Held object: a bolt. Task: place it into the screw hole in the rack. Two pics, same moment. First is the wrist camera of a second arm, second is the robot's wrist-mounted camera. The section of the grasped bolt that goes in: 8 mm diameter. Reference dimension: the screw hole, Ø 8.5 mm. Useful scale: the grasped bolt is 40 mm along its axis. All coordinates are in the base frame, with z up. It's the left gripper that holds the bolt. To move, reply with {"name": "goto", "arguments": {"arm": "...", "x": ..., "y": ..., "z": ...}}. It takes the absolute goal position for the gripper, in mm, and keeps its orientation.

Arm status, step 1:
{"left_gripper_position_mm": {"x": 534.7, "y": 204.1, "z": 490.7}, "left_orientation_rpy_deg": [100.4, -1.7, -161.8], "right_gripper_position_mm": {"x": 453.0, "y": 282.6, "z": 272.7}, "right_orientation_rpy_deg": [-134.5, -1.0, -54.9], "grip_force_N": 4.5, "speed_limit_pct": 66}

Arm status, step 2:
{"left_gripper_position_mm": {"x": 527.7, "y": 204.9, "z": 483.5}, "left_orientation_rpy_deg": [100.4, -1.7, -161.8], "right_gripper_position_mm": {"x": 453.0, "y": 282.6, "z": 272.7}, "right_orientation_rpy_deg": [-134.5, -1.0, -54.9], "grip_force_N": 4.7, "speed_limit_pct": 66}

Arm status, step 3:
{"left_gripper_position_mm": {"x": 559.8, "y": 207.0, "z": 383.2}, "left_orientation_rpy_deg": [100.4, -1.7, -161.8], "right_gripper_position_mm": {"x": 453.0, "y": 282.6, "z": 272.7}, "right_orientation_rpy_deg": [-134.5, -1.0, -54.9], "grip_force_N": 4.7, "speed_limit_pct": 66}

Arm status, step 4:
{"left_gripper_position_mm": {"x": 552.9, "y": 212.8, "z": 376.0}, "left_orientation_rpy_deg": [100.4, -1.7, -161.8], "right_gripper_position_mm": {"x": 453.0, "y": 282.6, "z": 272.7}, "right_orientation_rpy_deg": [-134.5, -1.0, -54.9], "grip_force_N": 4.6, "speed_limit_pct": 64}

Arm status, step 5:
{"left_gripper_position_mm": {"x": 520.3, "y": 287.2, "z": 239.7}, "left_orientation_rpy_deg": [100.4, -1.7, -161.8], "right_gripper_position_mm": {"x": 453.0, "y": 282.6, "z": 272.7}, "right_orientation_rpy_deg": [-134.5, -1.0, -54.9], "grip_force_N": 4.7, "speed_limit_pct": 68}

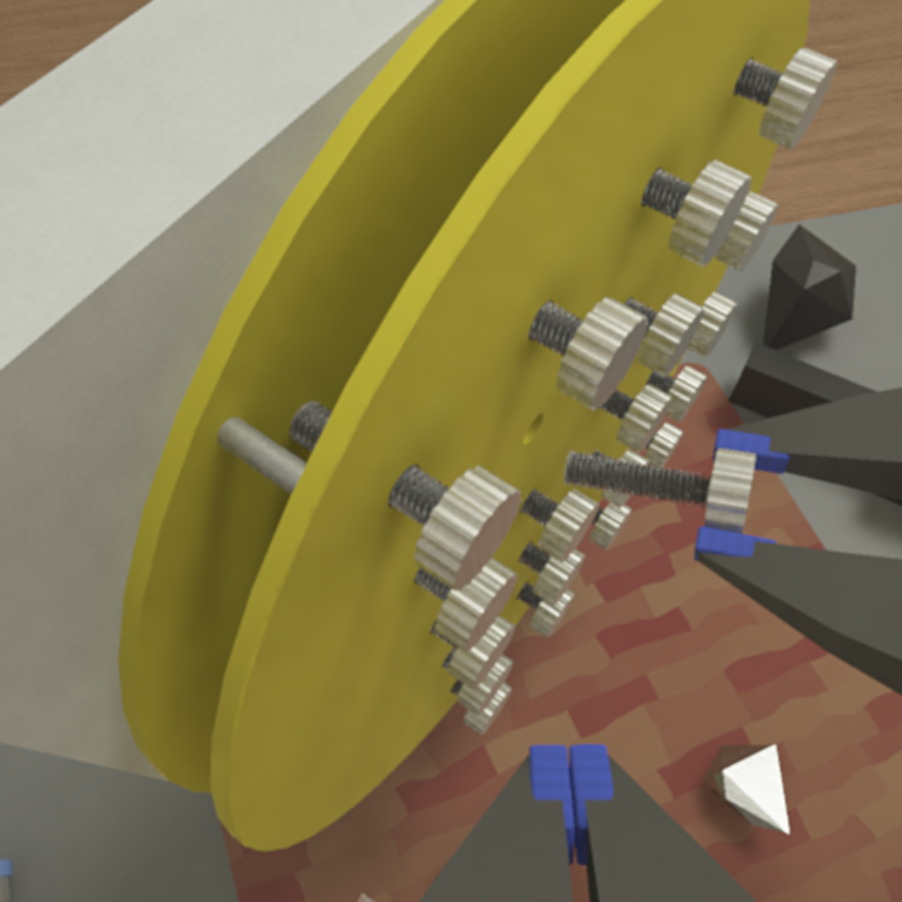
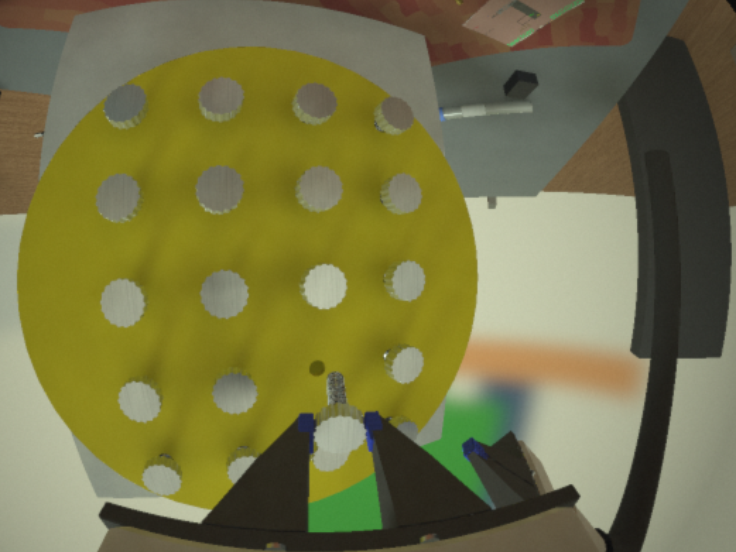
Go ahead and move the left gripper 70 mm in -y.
{"name": "goto", "arguments": {"arm": "left", "x": 520.3, "y": 217.2, "z": 239.7}}
